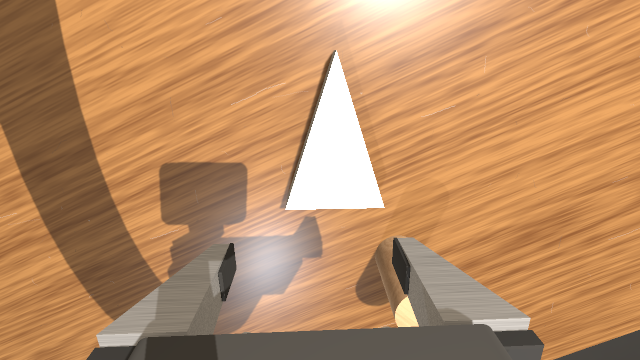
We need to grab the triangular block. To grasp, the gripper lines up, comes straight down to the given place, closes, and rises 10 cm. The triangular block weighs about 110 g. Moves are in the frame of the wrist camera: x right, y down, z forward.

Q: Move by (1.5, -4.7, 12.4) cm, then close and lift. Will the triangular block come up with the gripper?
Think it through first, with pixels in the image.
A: Open fingertips: (294, 159) and (377, 156)
Their height above the table: 1.7 cm
Way in: clear.
The fingers overlap it by 0.9 cm from their tips.
Width at the pads: 5.5 cm
Once gripped, the pads press on it about 20° from head-on.
Weight: about 110 g
Center of mass: (334, 156), 0.0 cm horizontally from the middle of where it's gripped
The pads can hold that.
Answer: Yes.
